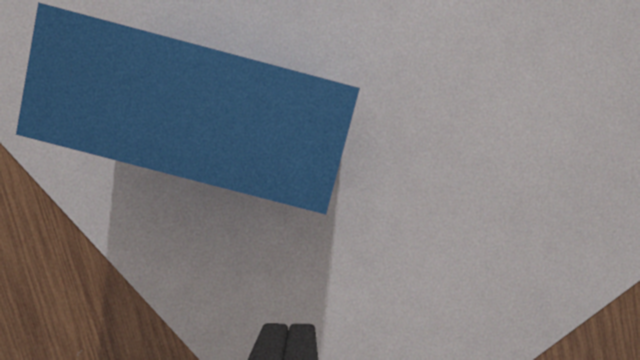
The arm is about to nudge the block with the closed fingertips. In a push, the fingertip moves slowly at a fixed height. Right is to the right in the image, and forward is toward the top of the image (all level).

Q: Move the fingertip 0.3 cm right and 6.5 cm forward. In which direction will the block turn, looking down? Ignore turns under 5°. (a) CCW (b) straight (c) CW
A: a
